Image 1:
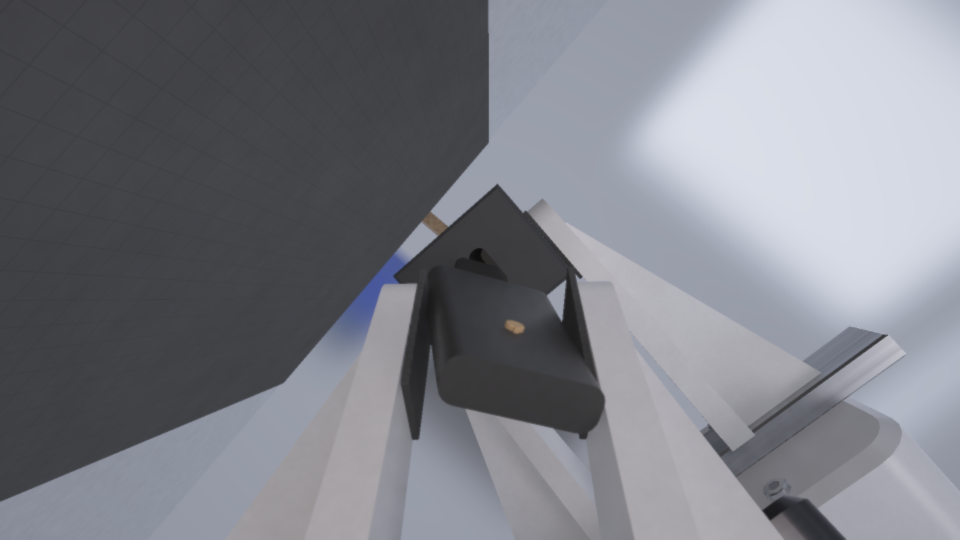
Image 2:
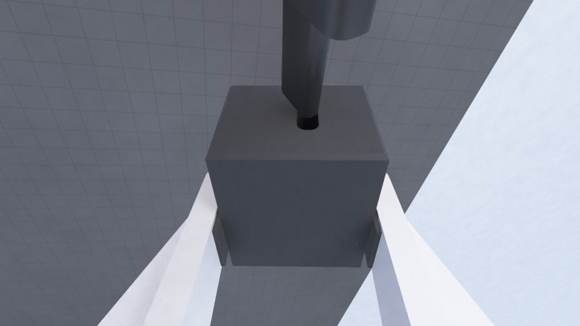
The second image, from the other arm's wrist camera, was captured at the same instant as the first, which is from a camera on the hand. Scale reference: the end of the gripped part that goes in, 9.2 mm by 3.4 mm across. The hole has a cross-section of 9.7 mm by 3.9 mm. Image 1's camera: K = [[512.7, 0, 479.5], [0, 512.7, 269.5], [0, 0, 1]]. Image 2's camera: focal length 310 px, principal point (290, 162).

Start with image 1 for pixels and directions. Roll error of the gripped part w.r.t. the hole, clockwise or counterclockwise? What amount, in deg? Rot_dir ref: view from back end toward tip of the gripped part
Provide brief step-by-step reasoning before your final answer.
Across its tip, its midline runs from (455, 263) to (497, 275)
Matched to the hole, that would run from (462, 253) to (491, 285)
So it's rolled about 33° counterclockwise
So: 33° counterclockwise
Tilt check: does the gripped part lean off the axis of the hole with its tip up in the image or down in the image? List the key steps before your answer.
Tip at (477, 269)
50 mm back along its center line: (517, 379)
If it were straight, that would be at (412, 300)
The difference has a component of 80.3 px down in the image
At about 9.6 px/mm, that's 80.3 / 9.6 = 8.4 mm
Its back end leans asin(8.4 / 50) = 10° that way, so its tip points up in the image
So: Up
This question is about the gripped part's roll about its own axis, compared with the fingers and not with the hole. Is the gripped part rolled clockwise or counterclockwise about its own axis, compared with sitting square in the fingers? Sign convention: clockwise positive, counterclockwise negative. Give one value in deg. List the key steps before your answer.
Across its tip, its midline runs from (455, 263) to (497, 275)
Square in the fingers, that would run from (455, 270) to (498, 268)
So it's rolled about 18° clockwise
So: 18
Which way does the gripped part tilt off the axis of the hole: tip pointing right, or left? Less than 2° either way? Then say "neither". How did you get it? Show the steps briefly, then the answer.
Tip at (477, 269)
50 mm back along its center line: (517, 379)
If it were straight, that would be at (412, 300)
The difference has a component of 101.7 px right
At about 9.59 px/mm, that's 101.7 / 9.59 = 10.6 mm
Its back end leans asin(10.6 / 50) = 12° that way, so its tip points left
So: Left
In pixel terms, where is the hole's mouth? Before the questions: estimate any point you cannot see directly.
(488, 268)
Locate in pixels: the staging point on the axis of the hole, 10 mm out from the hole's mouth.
(482, 272)
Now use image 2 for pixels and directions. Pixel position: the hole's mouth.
(307, 114)
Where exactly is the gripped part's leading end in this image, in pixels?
(299, 100)
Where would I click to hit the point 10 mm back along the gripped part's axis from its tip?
(303, 55)
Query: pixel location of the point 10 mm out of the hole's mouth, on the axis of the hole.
(309, 62)
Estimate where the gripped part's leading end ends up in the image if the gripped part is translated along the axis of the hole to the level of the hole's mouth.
(299, 110)
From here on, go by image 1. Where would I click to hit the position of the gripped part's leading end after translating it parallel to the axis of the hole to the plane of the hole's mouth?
(478, 268)
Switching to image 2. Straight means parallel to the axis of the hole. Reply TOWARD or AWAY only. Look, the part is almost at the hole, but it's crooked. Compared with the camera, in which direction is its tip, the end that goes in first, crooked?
AWAY
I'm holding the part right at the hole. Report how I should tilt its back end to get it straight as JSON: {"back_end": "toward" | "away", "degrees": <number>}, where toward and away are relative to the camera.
{"back_end": "away", "degrees": 15}
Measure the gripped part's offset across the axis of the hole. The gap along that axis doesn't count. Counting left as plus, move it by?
-1.5 mm
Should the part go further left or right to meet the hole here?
right
